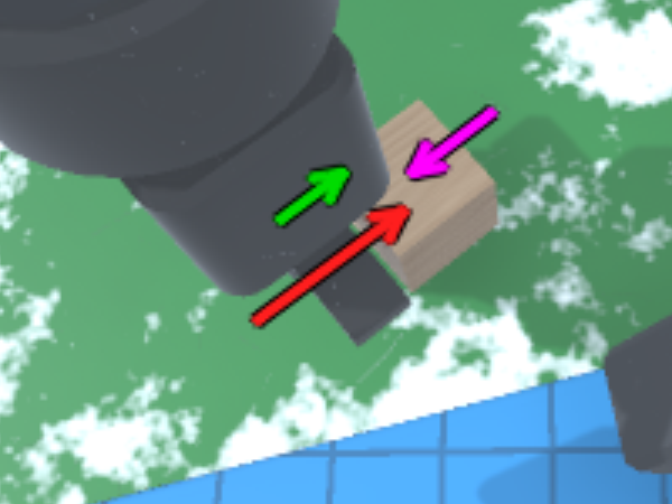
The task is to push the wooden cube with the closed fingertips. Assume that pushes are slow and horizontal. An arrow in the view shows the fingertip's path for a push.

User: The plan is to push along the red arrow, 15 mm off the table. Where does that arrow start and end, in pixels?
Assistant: From [257, 320] to [402, 212]

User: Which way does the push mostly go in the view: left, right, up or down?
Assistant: right

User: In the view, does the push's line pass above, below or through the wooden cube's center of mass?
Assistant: Through it

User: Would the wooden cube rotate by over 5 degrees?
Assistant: No
